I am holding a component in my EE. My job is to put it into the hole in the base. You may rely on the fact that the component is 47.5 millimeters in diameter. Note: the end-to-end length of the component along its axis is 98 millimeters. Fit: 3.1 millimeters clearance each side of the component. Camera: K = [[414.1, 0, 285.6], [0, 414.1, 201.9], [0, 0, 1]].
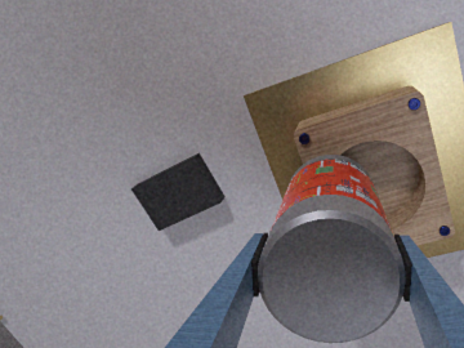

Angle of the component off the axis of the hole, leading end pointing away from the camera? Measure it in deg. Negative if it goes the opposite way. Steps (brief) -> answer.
Leading end at (330, 197)
50 mm back along its center line: (330, 229)
If it were straight, that would be at (328, 239)
The difference has a component of 10.1 px closer to the camera
At about 2.08 px/mm, that's 10.1 / 2.08 = 4.9 mm
Its rear end leans asin(4.9 / 50) = 6° that way, so its leading end points farther from the camera
Answer: 6
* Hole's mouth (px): (374, 188)
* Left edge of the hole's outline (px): (325, 192)
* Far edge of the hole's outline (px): (376, 232)
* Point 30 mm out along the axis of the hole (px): (379, 211)
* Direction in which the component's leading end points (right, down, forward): [0.11, -0.29, 0.95]
